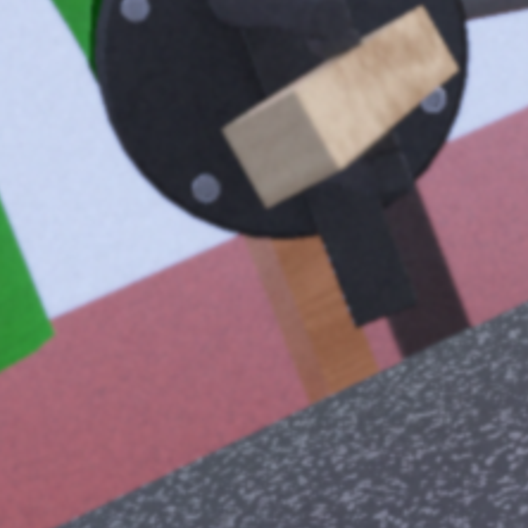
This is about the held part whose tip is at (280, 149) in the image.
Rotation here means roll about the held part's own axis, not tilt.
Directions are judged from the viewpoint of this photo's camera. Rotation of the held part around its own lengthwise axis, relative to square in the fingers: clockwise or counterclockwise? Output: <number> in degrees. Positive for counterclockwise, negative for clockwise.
9
